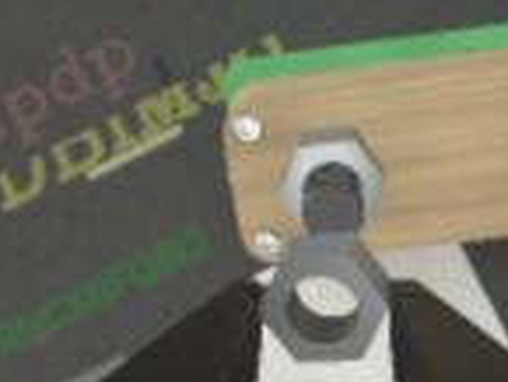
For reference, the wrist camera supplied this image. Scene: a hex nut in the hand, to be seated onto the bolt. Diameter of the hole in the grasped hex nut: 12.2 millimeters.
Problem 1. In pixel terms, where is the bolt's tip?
(333, 217)
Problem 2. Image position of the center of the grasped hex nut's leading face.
(330, 284)
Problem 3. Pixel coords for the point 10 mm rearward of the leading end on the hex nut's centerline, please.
(322, 310)
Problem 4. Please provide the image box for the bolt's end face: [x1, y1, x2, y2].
[302, 188, 364, 246]
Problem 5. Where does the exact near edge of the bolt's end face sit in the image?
(332, 188)
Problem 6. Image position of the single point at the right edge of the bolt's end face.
(364, 217)
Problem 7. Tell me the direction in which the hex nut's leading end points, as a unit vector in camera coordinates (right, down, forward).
[0.14, -0.47, 0.87]
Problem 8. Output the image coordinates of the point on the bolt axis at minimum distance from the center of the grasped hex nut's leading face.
(333, 255)
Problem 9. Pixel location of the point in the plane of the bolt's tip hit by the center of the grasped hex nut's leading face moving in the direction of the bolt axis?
(330, 245)
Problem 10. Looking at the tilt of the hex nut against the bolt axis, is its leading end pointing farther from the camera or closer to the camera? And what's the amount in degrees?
0°
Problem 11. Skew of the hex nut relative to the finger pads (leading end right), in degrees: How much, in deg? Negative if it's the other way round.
8
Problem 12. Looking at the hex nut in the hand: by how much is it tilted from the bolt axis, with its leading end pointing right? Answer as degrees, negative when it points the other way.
8
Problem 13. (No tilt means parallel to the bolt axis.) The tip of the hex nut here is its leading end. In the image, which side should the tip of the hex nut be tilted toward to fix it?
Left
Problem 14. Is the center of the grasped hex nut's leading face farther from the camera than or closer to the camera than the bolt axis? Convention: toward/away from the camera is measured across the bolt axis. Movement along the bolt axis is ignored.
Farther
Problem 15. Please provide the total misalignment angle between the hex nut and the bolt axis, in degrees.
8
